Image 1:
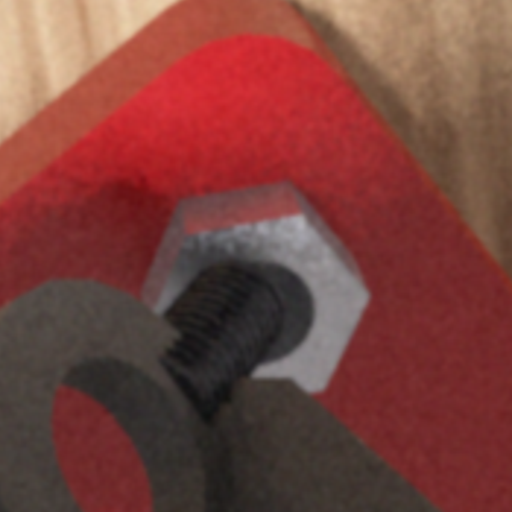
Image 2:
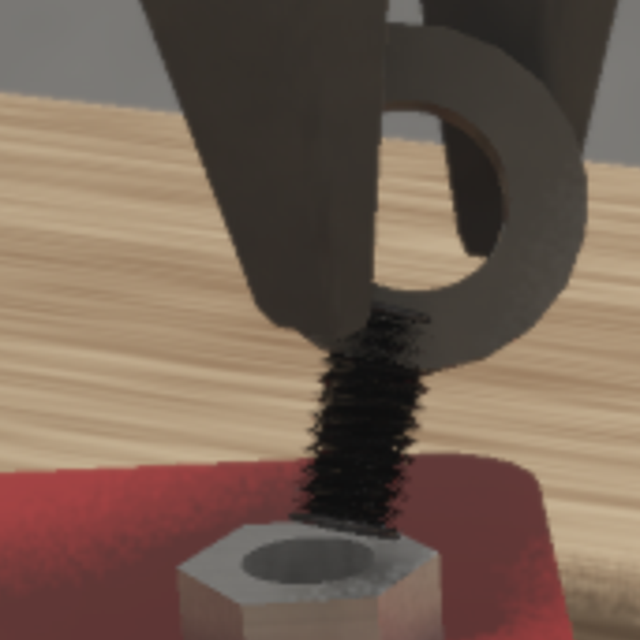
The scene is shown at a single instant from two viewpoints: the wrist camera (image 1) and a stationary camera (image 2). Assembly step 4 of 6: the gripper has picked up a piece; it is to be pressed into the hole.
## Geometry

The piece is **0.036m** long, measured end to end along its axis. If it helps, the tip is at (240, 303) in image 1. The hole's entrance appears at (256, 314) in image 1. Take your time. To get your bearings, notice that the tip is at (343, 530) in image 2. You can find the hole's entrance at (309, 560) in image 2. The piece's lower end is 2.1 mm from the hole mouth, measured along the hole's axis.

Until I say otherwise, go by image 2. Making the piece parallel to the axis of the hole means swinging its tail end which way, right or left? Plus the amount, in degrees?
Left, 15°
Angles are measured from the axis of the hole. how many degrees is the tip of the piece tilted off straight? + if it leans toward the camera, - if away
+23°
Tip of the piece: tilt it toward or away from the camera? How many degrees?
Away, 23°
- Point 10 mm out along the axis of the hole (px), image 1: (273, 374)
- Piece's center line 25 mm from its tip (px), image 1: (97, 477)
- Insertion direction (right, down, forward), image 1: [0.00, -0.43, 0.90]
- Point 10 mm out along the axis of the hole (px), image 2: (299, 425)
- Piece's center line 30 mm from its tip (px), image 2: (426, 116)
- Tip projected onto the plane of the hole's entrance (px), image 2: (345, 558)
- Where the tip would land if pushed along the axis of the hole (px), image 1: (237, 292)
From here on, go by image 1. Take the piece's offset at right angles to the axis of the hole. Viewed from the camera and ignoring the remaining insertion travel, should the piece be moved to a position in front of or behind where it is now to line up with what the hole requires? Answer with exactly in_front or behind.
behind
